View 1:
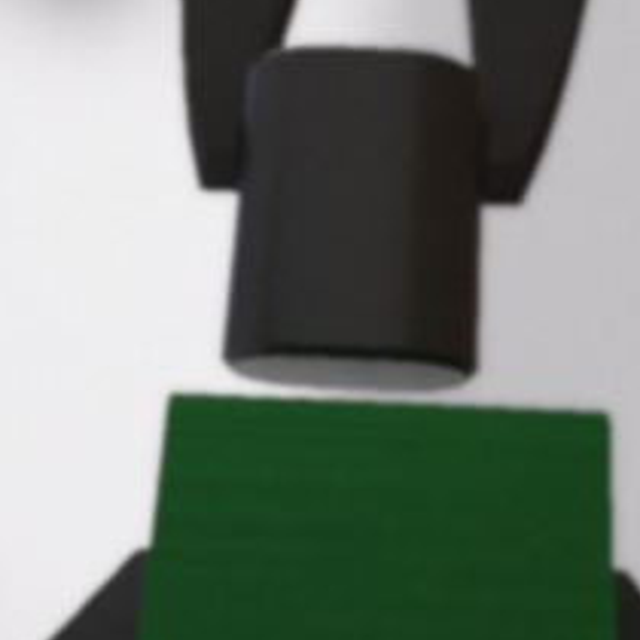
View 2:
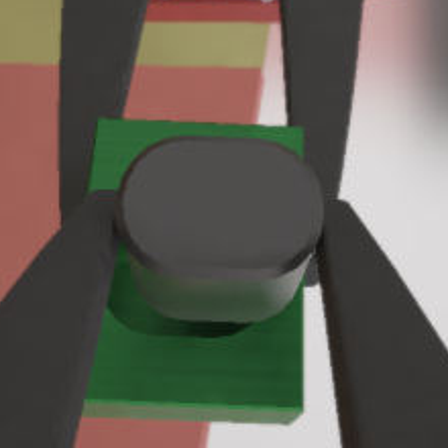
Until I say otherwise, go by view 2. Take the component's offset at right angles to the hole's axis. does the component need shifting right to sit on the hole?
no
